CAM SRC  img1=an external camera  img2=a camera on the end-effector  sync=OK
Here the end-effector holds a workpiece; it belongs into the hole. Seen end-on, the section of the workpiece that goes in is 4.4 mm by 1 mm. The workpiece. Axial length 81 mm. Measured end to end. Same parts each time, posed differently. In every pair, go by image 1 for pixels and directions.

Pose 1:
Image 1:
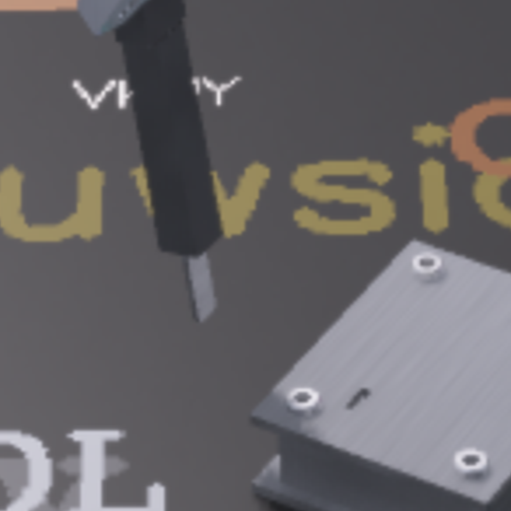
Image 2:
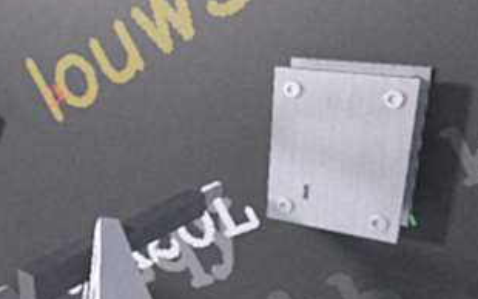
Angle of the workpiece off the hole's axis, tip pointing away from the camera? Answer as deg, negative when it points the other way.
-6

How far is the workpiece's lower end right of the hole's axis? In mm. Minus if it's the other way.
-22

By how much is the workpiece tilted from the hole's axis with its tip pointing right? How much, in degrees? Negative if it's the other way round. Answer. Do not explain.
7

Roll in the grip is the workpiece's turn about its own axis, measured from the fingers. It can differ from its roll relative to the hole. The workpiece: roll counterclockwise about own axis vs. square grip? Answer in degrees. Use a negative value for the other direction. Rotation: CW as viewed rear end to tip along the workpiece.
17

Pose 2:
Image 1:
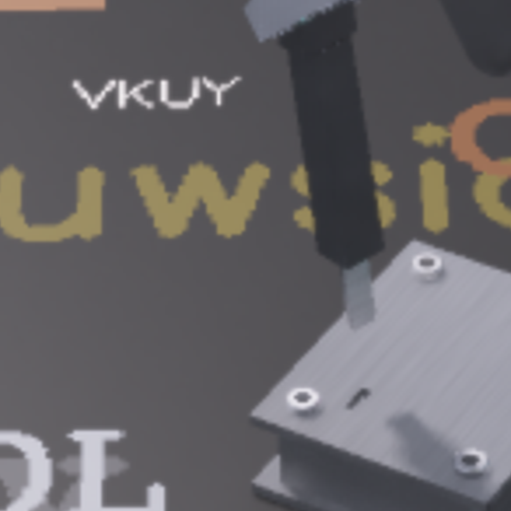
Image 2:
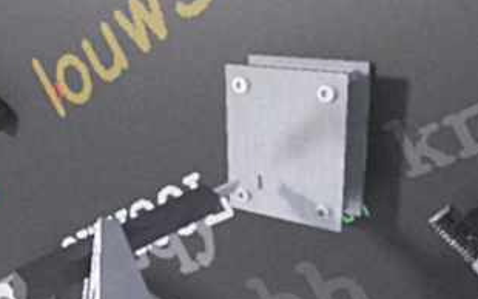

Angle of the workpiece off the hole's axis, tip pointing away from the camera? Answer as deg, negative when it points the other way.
-3

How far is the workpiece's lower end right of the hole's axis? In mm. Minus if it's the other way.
1

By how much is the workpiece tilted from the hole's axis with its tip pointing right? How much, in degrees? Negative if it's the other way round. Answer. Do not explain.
7

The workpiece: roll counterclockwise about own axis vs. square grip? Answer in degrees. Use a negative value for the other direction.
0
